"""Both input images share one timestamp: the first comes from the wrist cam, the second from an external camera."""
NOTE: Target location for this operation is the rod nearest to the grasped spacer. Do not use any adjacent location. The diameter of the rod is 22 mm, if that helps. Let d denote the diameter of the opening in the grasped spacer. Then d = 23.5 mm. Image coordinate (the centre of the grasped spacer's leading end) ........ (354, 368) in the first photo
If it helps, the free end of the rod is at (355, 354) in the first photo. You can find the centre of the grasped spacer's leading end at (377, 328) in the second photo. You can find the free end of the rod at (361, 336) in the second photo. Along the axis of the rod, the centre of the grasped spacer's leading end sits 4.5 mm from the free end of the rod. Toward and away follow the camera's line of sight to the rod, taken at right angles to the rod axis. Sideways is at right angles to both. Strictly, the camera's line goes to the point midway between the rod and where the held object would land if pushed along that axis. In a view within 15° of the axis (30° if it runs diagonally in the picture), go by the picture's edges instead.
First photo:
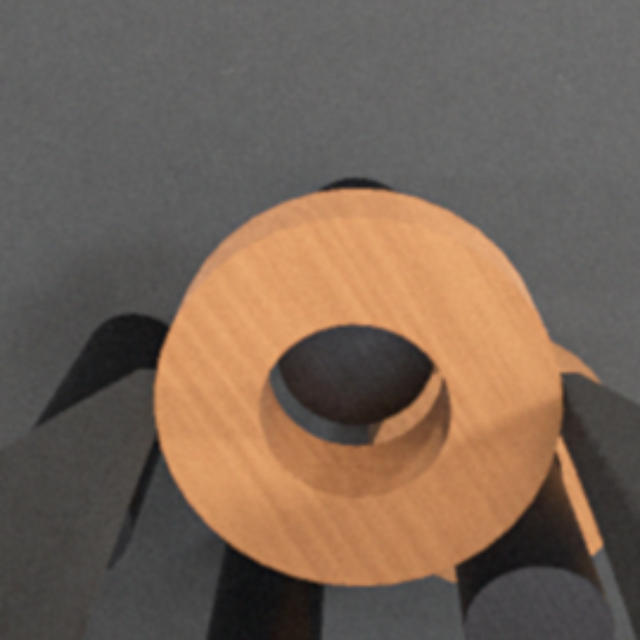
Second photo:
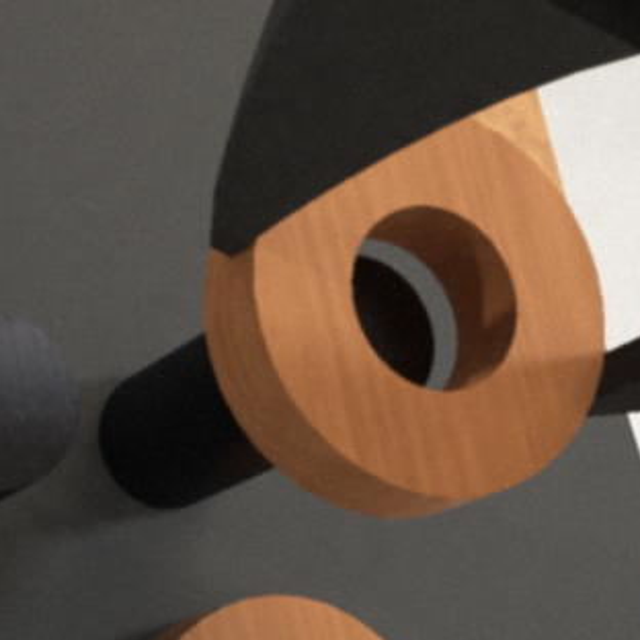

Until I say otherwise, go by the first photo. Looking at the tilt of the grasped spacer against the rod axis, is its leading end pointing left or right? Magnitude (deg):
0°
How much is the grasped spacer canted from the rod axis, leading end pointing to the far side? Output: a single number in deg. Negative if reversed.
0
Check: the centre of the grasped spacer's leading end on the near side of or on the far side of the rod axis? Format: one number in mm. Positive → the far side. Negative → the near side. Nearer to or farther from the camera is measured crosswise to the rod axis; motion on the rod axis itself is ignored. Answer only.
0
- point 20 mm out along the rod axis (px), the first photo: (355, 416)
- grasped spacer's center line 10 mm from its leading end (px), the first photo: (354, 399)
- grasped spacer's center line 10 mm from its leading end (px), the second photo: (418, 306)
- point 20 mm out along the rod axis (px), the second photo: (443, 293)
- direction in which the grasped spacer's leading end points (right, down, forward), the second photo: [-0.39, 0.17, 0.90]
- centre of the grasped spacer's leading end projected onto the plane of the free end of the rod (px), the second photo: (360, 337)
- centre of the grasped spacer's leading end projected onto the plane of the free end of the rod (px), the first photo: (354, 355)
